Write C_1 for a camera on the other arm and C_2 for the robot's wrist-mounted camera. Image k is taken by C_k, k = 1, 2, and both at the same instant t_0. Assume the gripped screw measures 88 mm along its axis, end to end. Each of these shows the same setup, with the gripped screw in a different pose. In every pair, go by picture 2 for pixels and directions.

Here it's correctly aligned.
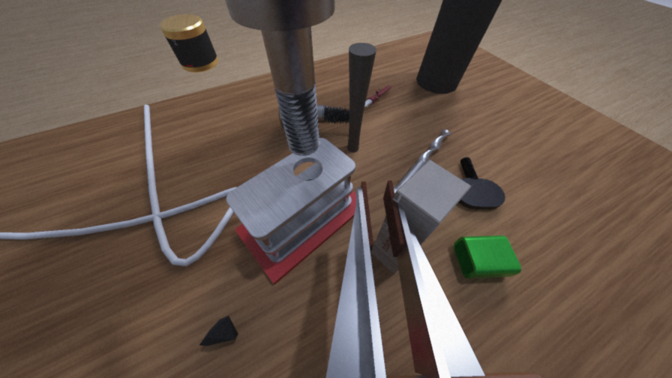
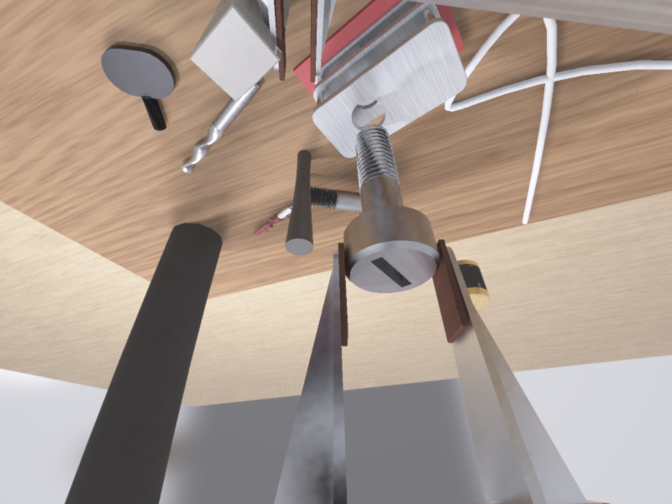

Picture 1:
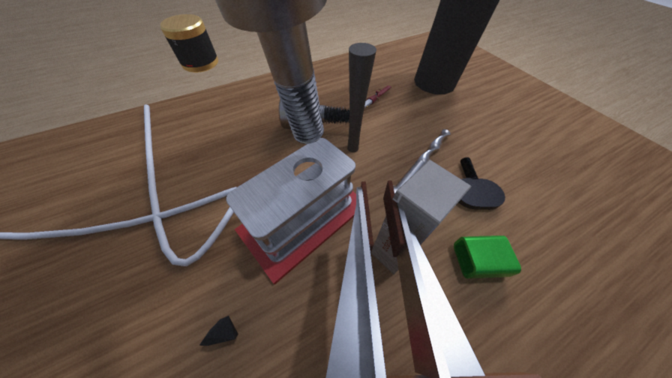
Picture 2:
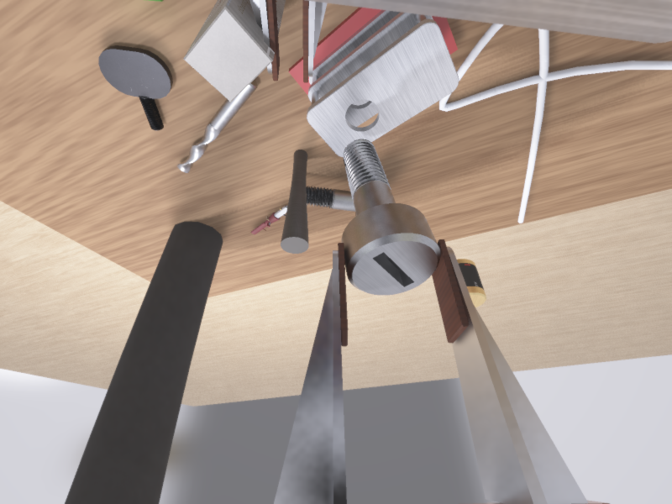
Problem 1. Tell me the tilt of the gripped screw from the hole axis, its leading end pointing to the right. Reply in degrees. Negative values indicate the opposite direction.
-6

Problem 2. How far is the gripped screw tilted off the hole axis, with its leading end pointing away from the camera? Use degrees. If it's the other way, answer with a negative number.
+6

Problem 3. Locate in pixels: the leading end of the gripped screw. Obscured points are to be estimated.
(359, 154)

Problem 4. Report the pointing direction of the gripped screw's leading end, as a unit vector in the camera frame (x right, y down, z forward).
[-0.11, -0.74, 0.67]

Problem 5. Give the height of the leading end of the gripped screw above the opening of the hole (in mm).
26.5 mm
